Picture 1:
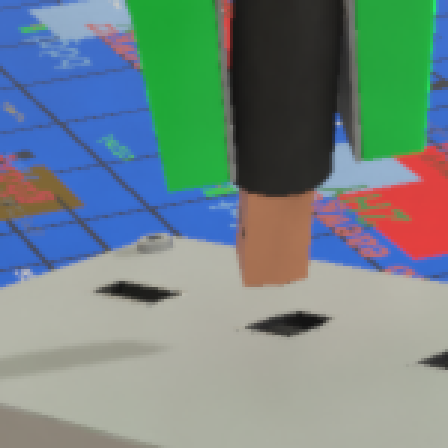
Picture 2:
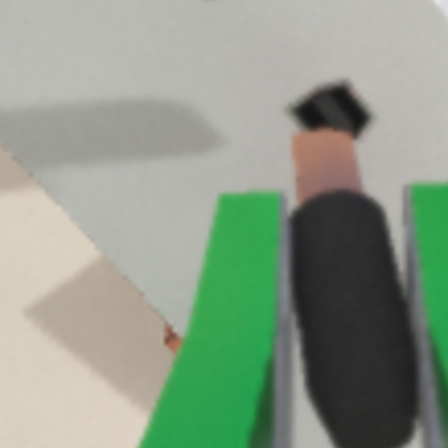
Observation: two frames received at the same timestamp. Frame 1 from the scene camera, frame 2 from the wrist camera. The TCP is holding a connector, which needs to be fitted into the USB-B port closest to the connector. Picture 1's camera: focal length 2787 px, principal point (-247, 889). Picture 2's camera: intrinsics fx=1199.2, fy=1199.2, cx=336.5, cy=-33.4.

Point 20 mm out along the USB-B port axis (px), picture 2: (336, 192)
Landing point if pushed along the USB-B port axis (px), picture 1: (277, 329)

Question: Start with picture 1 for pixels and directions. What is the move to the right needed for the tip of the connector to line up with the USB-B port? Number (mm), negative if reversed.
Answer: 2

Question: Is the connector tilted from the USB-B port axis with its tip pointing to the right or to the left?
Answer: Left

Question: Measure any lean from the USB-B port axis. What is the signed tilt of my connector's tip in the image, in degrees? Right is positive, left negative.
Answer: -8°

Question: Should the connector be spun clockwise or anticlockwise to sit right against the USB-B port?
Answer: anticlockwise

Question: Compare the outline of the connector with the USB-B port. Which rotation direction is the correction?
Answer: Counterclockwise
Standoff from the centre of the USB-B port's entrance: 7 mm
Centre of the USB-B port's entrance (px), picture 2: (334, 117)

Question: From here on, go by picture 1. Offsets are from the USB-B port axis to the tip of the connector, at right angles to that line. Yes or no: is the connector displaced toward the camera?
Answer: Yes

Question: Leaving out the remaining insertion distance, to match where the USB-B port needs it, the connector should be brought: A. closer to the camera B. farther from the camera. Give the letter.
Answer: B
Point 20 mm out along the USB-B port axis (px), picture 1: (275, 149)
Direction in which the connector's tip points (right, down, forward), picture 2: [-0.14, -0.55, 0.82]
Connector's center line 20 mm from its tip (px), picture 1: (281, 105)
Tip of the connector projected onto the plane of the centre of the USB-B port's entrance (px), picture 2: (321, 128)
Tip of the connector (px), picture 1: (271, 268)
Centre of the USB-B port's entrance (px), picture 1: (290, 323)
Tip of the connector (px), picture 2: (321, 153)

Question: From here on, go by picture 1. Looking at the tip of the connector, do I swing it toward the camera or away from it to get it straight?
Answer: Toward

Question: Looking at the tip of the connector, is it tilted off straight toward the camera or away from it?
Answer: Away

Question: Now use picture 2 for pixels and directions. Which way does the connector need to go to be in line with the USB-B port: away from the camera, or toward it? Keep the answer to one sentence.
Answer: It needs to go toward the camera.
